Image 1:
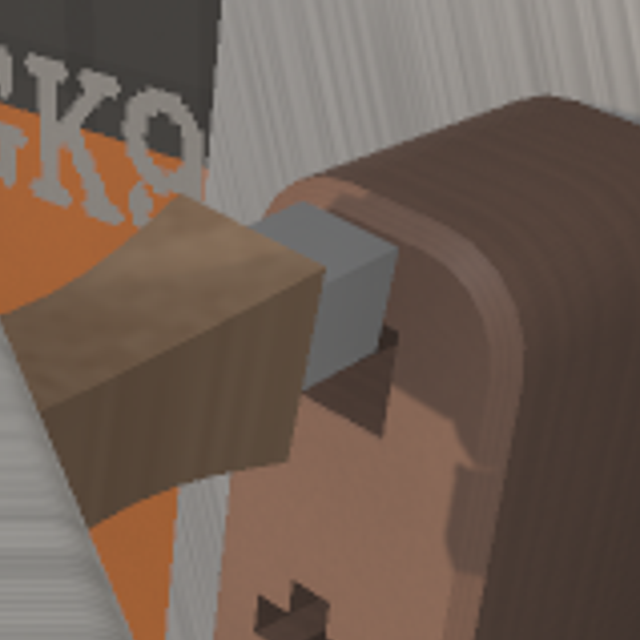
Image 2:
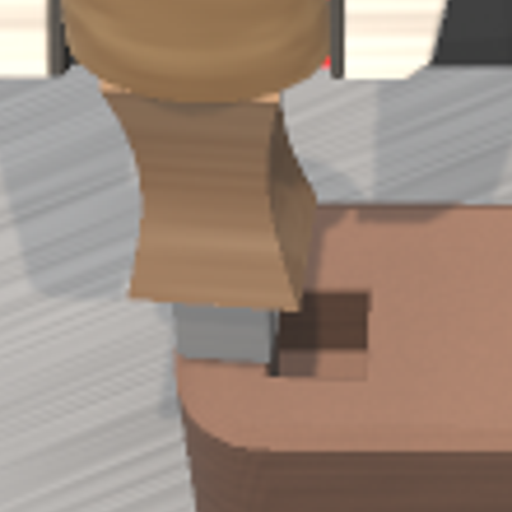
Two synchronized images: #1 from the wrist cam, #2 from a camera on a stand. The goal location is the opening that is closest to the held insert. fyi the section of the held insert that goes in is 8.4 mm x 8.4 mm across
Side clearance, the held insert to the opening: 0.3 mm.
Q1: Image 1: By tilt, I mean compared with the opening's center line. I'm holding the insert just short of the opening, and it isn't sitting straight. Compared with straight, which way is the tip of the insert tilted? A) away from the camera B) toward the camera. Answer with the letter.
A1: A

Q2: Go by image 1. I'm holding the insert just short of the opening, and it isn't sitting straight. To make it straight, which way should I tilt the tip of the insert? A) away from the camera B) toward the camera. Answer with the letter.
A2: B

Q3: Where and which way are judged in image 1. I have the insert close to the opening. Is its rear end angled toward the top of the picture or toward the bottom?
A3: Bottom

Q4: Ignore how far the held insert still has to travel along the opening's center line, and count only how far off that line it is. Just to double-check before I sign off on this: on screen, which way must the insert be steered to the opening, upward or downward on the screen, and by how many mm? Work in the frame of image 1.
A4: Downward, 5.9 mm

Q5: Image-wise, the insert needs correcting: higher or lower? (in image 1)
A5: Lower

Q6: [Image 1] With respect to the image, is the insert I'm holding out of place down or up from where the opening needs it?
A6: up

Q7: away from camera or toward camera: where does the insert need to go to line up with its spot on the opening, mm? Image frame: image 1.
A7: away from camera, 5.1 mm

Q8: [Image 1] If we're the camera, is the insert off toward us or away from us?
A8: toward us

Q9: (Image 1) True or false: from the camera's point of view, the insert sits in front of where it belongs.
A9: True
